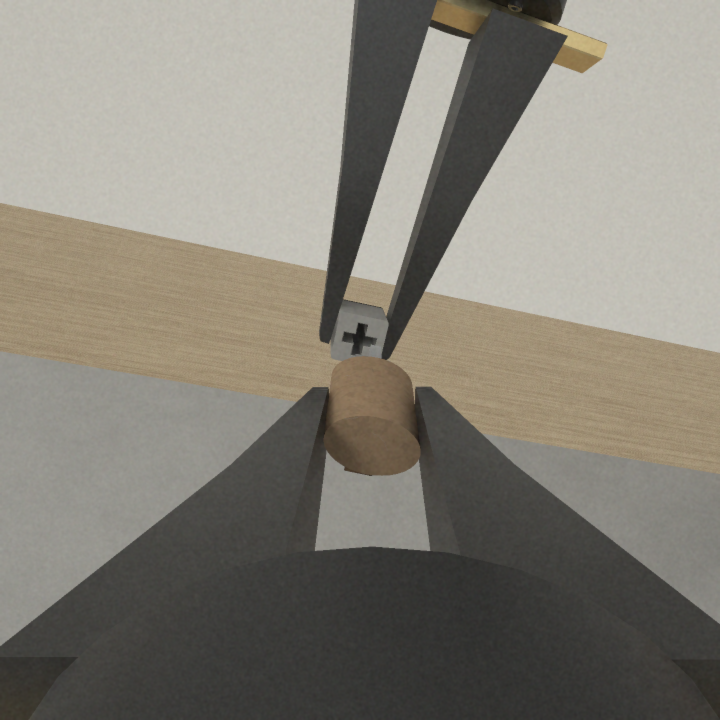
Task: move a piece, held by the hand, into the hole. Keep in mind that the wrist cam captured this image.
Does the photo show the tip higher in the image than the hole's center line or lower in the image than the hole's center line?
lower

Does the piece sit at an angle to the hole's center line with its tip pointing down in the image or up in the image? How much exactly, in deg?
1 deg up

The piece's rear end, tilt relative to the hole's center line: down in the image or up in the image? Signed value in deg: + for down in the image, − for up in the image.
+1

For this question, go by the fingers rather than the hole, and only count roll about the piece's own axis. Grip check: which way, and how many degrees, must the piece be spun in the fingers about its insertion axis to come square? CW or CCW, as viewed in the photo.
CCW 13°

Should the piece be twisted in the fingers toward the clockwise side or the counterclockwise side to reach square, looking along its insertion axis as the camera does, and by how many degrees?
the counterclockwise side, 13 degrees

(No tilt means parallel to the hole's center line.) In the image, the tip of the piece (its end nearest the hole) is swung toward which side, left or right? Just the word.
right

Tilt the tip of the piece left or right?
Left
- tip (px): (371, 361)
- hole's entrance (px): (359, 340)
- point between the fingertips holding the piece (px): (372, 406)

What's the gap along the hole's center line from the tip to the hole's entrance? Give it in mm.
Can't tell exactly from nearly end-on: about 0 to 22 mm. A side view would settle it.
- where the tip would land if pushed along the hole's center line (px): (368, 347)
